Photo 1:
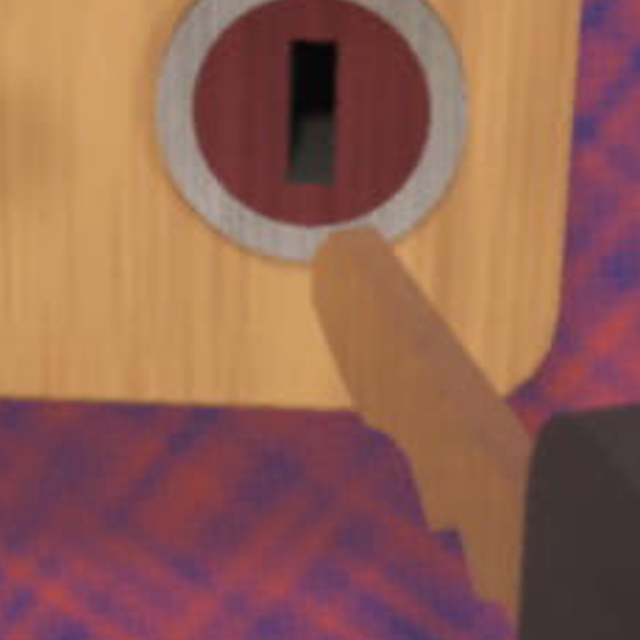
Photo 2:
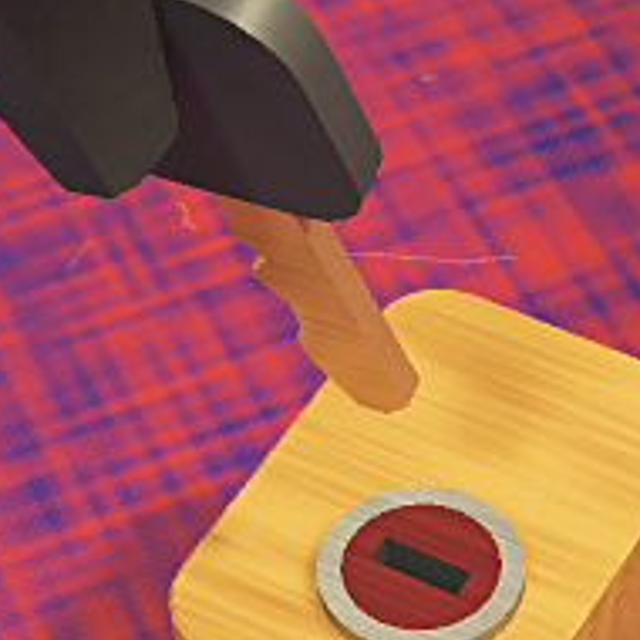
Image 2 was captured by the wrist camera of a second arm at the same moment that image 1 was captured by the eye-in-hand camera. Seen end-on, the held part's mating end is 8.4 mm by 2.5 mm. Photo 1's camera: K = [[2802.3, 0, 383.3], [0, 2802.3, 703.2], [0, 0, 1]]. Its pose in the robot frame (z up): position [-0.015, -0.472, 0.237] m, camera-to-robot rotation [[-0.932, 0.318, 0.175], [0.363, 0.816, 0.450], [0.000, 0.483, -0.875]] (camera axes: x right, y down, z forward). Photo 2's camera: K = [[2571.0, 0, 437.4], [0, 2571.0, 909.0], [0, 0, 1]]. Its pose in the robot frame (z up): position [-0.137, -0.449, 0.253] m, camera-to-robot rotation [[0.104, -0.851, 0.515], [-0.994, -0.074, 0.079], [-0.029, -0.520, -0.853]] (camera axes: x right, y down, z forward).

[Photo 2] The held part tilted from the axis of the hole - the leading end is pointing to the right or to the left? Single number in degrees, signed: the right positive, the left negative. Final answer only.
15

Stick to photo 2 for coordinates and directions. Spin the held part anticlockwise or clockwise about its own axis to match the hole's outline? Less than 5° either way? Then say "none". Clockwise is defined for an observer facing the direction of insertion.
none

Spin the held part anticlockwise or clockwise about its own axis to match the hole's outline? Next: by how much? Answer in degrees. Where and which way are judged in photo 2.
Clockwise, 2°

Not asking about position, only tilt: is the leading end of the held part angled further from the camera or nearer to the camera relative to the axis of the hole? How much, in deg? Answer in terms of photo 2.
Further, 13°

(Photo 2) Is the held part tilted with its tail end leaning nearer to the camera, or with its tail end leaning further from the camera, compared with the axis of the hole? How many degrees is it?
Nearer, 13°

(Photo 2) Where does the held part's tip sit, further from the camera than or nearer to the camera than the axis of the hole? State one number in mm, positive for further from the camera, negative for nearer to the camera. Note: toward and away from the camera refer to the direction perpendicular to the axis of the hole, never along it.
0
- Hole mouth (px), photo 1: (311, 112)
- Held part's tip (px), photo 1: (333, 275)
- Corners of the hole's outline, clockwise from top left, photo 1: (289, 38), (338, 40), (333, 184), (285, 182)
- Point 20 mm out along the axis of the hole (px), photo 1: (303, 223)
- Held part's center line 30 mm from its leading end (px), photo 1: (534, 567)
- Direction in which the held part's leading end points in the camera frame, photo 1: [-0.32, -0.56, 0.77]
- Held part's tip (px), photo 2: (380, 397)
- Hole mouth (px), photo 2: (421, 566)
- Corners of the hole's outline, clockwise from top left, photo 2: (386, 536), (472, 573), (456, 596), (370, 559)
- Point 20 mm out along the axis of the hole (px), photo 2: (412, 412)
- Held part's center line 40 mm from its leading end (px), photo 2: (206, 116)
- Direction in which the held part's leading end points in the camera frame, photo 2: [0.27, 0.29, 0.92]
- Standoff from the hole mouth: 22 mm
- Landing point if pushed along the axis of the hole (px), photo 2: (392, 571)
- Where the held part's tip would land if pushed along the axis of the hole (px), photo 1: (339, 145)

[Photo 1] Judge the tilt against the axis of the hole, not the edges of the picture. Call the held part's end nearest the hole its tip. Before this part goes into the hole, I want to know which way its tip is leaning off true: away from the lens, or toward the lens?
Toward the lens
